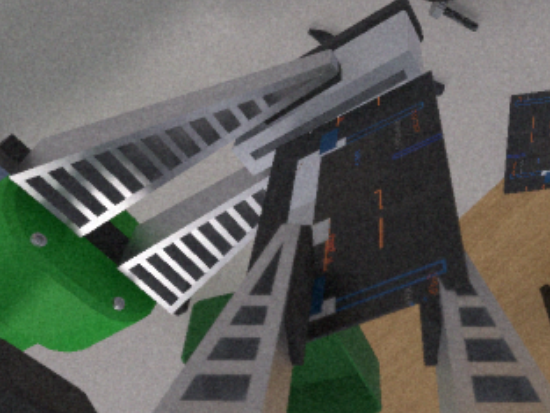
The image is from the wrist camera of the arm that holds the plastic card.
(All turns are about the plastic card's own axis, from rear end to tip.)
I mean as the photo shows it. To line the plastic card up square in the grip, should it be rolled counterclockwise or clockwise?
Clockwise

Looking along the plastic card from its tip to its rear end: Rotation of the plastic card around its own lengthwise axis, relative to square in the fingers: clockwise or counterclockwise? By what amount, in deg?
Clockwise, 28.3°
